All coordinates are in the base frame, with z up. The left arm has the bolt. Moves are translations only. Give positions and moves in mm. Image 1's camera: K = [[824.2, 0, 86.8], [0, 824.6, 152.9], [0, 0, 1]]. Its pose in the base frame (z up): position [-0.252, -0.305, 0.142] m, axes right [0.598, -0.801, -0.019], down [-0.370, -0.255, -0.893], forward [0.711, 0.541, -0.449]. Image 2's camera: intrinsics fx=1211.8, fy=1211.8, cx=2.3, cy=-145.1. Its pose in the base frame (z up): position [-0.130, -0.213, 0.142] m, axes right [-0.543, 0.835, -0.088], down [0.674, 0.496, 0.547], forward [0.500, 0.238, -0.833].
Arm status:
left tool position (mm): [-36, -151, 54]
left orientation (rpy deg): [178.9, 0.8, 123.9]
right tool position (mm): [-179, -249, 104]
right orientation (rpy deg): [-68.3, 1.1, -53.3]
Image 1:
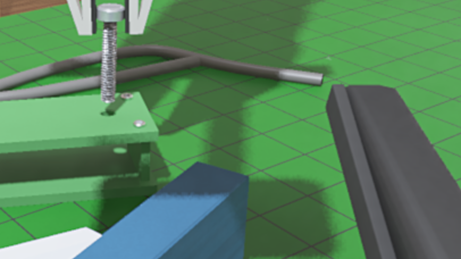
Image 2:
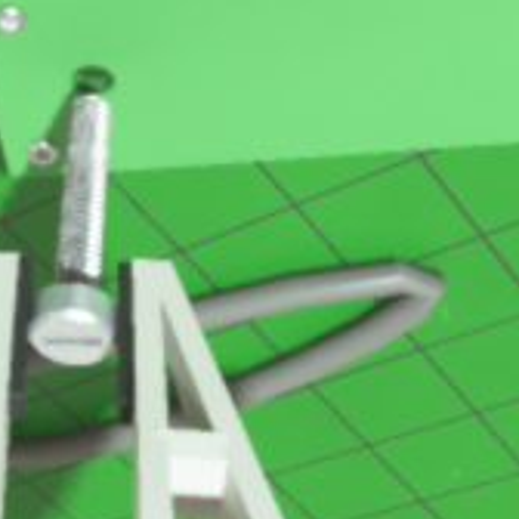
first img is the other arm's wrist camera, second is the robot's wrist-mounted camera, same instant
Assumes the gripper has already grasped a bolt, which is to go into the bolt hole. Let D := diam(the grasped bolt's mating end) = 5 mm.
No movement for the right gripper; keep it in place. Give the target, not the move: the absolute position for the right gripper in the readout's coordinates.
[-179, -249, 104]
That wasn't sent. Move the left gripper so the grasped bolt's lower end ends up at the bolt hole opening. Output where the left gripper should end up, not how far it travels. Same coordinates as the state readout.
[-36, -151, 49]
